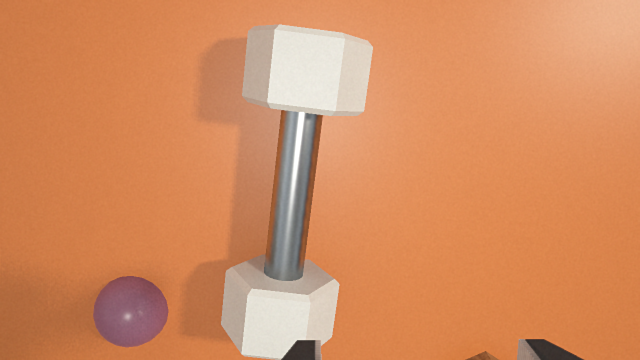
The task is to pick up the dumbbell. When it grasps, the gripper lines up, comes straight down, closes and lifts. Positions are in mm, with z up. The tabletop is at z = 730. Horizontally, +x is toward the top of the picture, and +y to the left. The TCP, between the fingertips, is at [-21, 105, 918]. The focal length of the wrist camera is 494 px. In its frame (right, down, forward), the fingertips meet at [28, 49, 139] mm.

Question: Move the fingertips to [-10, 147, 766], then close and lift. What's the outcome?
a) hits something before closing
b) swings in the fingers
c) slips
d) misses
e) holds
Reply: c

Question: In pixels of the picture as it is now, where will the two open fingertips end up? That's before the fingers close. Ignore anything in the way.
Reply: [245, 195] and [341, 194]

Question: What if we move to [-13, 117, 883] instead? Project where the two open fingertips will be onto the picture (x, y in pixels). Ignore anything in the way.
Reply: [284, 279] and [442, 278]

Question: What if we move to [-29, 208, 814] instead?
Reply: [108, 254] and [220, 254]

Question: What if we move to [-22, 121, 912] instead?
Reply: [266, 349] and [453, 348]

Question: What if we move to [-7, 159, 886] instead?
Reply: [161, 267] and [323, 266]

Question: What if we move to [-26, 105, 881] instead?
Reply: [320, 312] and [474, 311]
